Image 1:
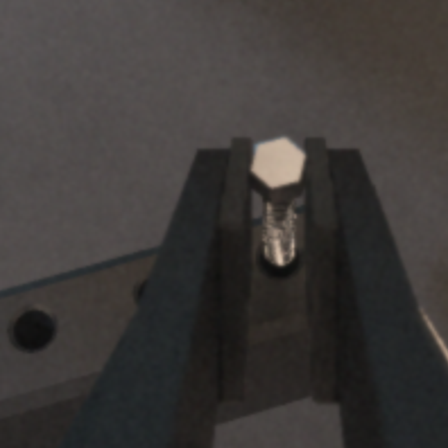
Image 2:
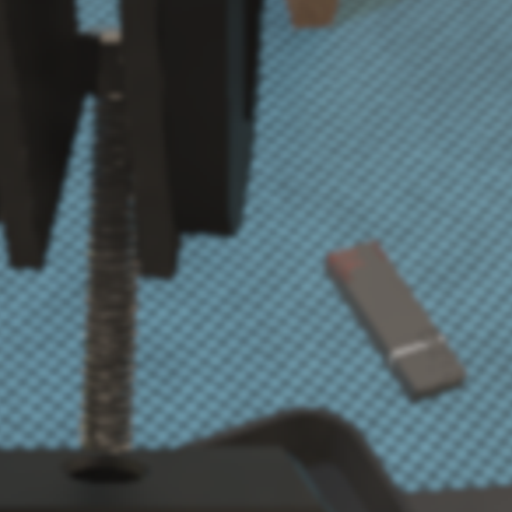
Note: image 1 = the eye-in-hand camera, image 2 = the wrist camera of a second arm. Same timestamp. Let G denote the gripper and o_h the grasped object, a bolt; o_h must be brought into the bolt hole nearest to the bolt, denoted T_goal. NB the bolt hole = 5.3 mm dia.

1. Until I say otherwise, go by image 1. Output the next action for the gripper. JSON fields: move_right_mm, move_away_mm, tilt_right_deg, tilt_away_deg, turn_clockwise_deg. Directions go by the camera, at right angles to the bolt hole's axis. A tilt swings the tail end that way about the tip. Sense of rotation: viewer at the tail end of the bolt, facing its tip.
{"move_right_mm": 0.0, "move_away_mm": -0.1, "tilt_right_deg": 0, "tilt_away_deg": 0, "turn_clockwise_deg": 0}
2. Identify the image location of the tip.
x=279, y=251
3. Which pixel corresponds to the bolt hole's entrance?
x=279, y=257
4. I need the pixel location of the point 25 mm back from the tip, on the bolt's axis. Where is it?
x=278, y=176
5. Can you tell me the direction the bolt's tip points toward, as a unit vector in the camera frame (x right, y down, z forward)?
[0.01, 0.48, 0.88]
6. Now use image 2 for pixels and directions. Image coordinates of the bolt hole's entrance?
x=104, y=469
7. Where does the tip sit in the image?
x=105, y=445
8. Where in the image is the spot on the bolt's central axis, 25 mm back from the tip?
x=119, y=91
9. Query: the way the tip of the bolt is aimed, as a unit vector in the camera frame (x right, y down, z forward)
[0.00, 0.95, 0.31]
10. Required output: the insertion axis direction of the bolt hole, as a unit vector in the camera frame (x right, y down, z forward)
[0.00, 0.95, 0.31]
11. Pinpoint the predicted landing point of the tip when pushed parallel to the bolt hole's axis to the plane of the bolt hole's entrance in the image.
x=104, y=469
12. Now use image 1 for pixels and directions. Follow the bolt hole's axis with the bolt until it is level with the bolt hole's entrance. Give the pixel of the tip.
x=279, y=256
